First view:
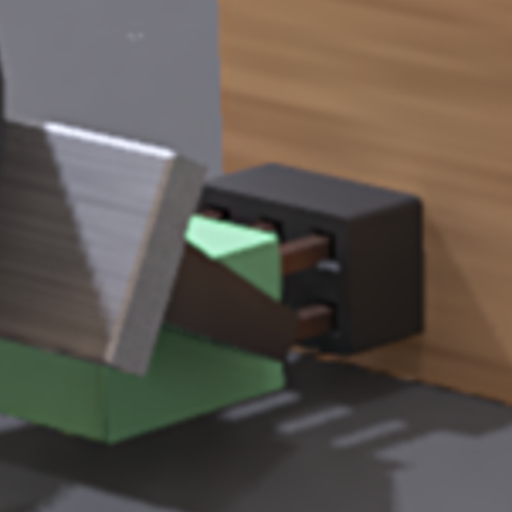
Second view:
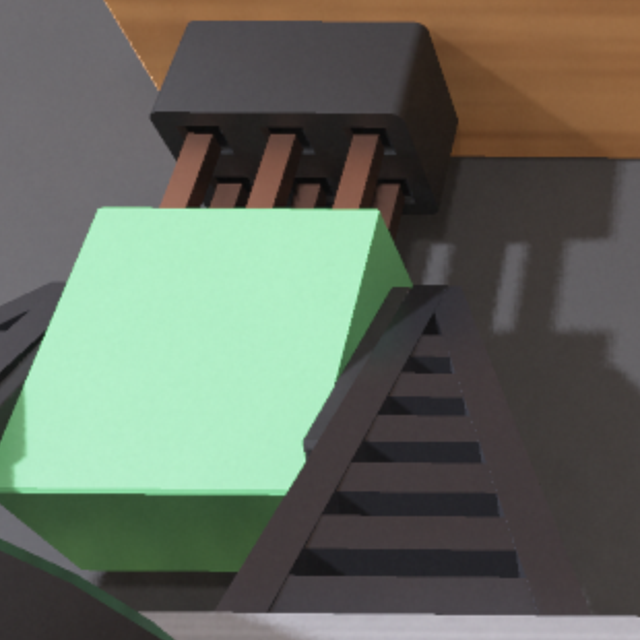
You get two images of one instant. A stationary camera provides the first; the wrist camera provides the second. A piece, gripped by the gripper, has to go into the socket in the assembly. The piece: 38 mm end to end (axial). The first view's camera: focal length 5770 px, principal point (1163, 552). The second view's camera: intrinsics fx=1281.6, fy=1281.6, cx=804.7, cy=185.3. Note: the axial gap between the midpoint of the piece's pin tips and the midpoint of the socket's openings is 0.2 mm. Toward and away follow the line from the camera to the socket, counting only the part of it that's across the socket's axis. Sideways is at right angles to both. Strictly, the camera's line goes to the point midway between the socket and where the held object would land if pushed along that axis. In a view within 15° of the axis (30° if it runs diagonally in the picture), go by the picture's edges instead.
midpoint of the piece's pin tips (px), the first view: (269, 270)
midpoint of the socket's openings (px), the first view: (270, 270)
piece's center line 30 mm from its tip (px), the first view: (74, 328)
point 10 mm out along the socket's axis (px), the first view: (207, 288)
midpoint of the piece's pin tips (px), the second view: (300, 167)
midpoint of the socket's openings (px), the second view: (300, 165)
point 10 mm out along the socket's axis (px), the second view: (274, 248)
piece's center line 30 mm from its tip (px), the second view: (213, 444)
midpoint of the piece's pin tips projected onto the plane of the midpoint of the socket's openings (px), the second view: (300, 166)
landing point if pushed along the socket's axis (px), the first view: (270, 270)
